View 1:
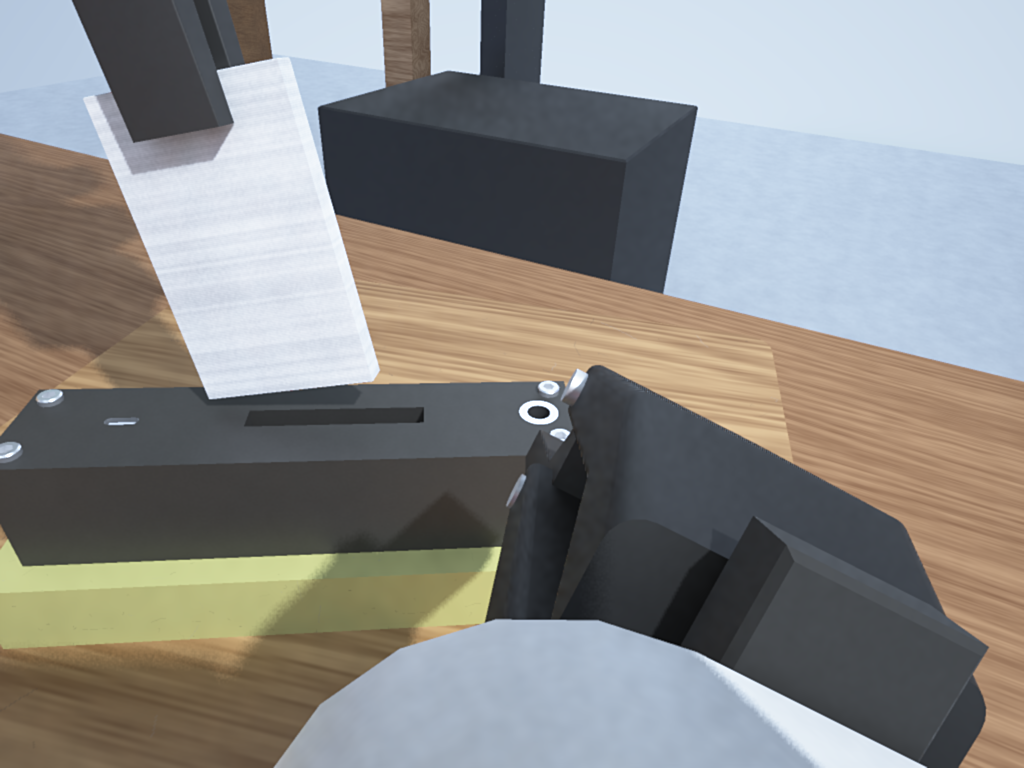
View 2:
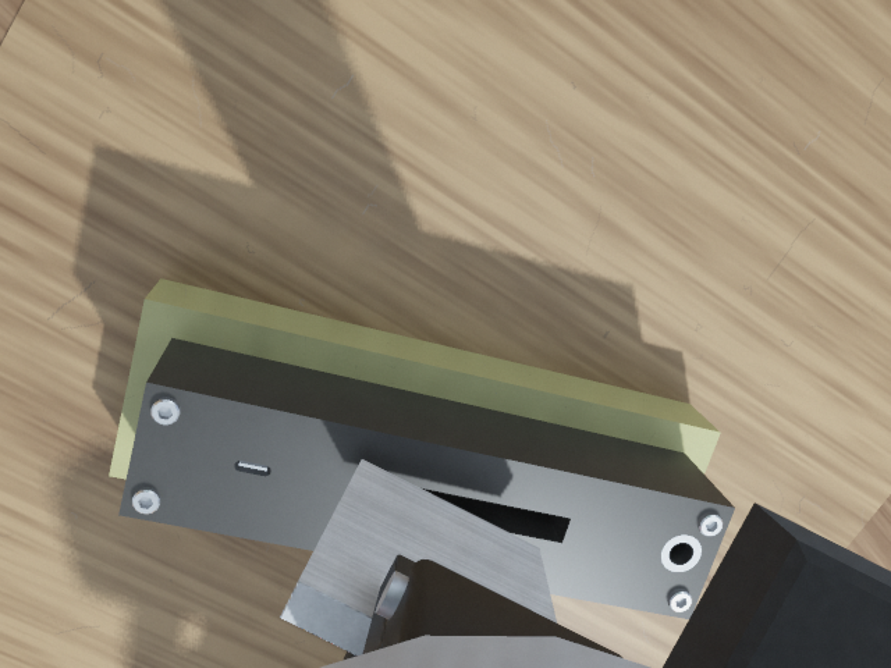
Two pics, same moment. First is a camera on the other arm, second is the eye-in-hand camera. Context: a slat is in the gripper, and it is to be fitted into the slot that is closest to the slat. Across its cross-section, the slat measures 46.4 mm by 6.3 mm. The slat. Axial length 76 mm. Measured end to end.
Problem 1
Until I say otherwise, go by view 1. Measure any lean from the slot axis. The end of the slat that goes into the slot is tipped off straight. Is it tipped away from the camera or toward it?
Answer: toward

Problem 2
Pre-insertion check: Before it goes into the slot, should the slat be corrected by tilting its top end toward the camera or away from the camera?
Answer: Its top end should be tilted 11° toward the camera.

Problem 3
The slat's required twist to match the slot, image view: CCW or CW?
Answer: CCW

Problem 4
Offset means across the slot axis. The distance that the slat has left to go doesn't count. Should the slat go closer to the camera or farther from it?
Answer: Closer

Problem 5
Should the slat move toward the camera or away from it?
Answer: toward

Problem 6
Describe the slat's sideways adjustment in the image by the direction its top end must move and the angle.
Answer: Right, 9°

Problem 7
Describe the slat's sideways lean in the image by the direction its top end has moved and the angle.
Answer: Left, 9°

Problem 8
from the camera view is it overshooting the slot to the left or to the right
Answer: to the left

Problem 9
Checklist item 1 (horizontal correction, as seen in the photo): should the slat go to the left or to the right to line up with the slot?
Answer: Right
